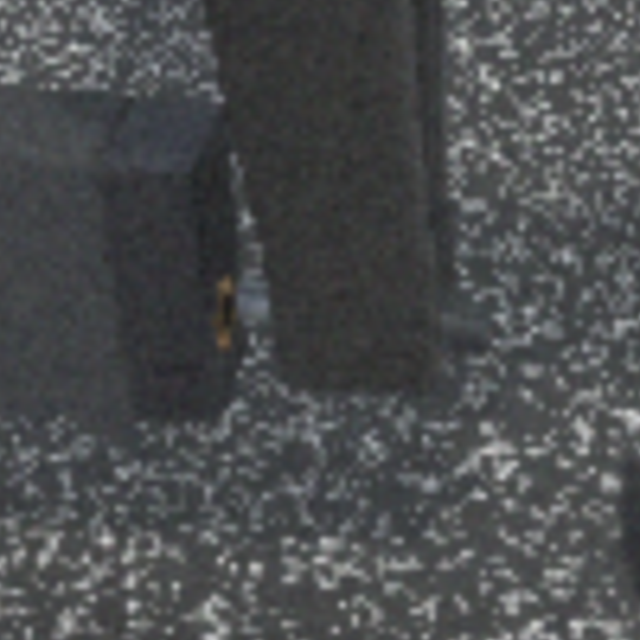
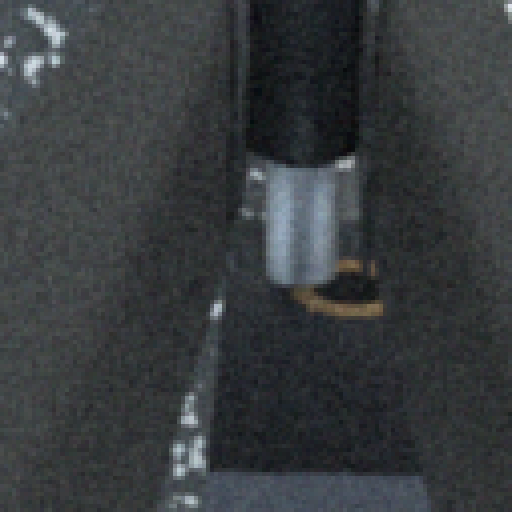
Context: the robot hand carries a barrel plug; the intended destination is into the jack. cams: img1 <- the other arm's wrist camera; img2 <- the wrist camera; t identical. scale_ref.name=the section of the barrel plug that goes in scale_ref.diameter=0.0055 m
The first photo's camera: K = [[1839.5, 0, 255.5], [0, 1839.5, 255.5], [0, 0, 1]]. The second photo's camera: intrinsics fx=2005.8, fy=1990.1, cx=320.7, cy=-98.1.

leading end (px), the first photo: (234, 297)
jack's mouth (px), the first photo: (224, 313)
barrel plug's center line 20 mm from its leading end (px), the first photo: (377, 318)
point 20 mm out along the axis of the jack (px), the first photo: (370, 323)
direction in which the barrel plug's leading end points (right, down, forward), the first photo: [-0.98, -0.14, 0.17]
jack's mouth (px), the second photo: (353, 288)
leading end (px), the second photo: (300, 282)
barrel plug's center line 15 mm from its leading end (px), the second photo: (303, 97)
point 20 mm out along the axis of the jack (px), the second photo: (359, 48)
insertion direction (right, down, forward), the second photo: [-0.02, 0.96, 0.26]
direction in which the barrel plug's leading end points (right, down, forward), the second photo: [-0.02, 0.99, 0.17]
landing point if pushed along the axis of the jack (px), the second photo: (300, 286)
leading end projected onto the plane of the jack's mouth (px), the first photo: (231, 297)
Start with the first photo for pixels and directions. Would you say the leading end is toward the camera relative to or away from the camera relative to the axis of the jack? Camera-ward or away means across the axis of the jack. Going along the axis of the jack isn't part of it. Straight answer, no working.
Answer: away
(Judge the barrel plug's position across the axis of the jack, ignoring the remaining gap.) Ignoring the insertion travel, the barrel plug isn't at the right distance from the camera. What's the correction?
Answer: Bring it closer to the camera.
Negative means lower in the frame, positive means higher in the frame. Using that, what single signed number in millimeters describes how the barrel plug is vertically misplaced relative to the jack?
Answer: +2.3 mm
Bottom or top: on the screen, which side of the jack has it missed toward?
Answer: top
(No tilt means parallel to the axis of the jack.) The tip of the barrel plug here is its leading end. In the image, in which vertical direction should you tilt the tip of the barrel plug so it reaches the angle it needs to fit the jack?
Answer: Down
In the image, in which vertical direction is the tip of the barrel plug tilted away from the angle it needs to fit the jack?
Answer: Up
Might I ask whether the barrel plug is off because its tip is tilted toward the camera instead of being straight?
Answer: Yes
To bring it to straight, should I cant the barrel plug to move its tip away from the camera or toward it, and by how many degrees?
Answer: Tip away from the camera, 3.4°
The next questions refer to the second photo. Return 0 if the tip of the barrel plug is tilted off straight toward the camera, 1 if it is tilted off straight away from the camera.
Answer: 0
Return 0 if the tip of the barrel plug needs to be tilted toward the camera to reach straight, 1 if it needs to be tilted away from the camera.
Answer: 1
